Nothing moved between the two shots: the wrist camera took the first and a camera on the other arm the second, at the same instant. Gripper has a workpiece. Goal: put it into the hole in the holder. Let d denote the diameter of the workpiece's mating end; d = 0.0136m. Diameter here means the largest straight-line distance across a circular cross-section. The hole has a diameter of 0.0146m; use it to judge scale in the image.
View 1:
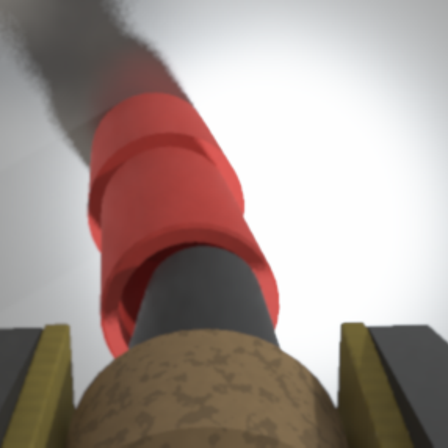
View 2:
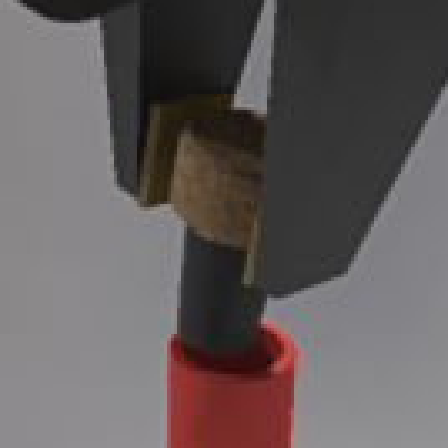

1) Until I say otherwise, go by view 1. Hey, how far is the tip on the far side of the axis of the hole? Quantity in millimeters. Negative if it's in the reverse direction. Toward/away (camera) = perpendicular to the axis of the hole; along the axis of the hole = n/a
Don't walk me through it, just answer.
-2.3

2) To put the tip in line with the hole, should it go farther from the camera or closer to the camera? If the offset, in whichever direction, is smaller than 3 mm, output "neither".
neither

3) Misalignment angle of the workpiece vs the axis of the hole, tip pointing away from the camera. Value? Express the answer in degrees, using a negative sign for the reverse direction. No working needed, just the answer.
-3

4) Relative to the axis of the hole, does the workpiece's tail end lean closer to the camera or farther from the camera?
Farther

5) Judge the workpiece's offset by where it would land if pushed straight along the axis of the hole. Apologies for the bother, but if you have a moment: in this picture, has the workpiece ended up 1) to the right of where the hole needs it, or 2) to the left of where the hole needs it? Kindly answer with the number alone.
1

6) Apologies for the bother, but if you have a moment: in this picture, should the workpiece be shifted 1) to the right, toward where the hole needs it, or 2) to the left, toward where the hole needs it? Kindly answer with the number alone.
2

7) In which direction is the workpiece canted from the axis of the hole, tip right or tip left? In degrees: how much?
8° right

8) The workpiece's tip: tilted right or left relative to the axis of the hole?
Right
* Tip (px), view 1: (204, 300)
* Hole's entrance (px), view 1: (191, 311)
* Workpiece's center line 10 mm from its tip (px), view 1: (204, 363)
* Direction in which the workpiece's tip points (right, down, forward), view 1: [0.01, -0.22, 0.97]
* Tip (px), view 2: (215, 332)
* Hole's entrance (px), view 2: (232, 346)
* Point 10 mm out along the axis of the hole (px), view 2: (235, 285)
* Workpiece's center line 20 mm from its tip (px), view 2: (240, 210)
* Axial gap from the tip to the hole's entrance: 3.0 mm
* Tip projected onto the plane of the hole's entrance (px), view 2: (215, 350)
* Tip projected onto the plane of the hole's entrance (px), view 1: (200, 286)

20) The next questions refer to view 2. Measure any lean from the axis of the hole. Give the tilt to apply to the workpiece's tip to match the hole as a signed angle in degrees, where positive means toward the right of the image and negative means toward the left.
+8°

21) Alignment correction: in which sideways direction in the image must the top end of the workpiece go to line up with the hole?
Left
